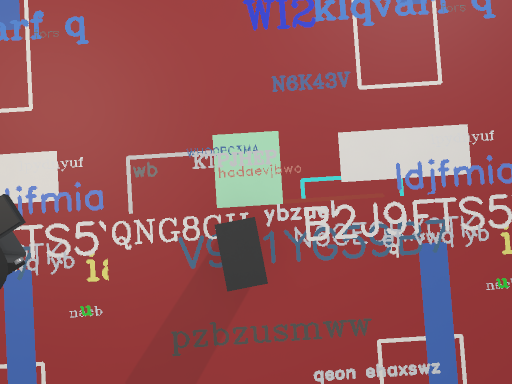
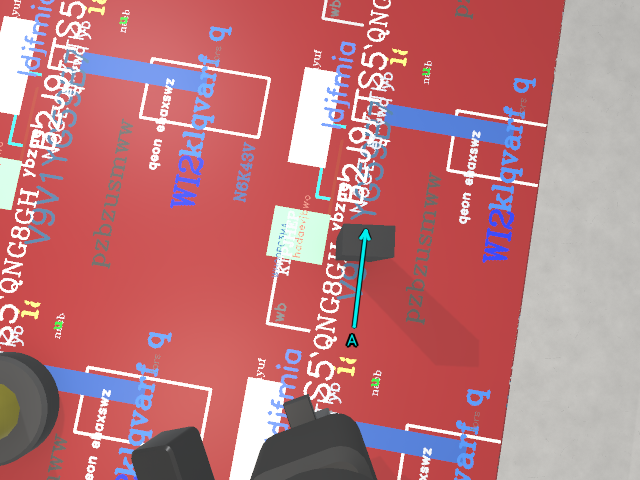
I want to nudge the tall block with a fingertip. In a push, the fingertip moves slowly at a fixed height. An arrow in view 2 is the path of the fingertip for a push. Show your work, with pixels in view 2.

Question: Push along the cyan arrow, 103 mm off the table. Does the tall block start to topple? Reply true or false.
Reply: Center of mass: (359, 246)
Path: (354, 326) to (365, 230)
The push is 103 mm up, and the edge of the base is 10 mm past the center of mass.
Tipping takes table friction over about 0.1, and most tables have more.
Answer: true
